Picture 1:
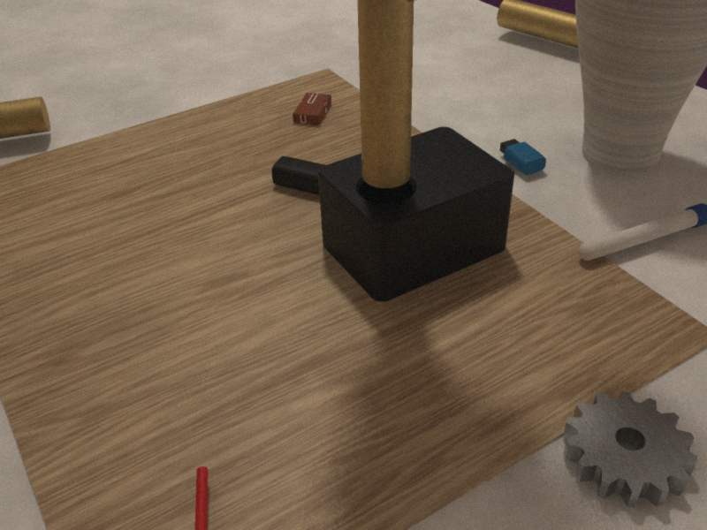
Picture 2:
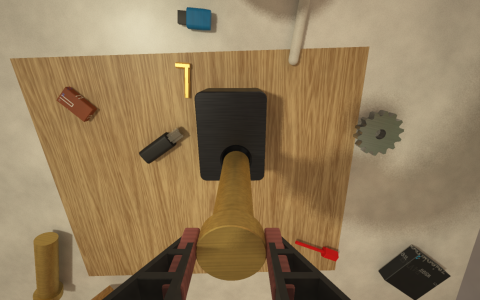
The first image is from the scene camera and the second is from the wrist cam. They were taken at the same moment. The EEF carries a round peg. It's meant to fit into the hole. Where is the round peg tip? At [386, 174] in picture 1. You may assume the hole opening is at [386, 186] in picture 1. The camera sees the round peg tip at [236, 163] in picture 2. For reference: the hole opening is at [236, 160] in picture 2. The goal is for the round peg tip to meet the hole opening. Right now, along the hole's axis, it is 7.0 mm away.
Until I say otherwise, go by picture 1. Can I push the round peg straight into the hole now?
Yes. It's lined up and straight, so push it straight in.
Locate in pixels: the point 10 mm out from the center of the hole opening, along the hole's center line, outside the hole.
[386, 169]
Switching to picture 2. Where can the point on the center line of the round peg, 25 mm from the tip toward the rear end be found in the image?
[235, 175]
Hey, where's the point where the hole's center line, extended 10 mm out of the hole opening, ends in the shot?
[235, 164]
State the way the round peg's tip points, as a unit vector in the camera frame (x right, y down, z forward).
[0.00, -0.34, 0.94]
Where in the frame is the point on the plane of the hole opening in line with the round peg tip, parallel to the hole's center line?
[236, 160]
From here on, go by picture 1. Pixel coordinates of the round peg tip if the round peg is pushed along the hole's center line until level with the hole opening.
[386, 187]
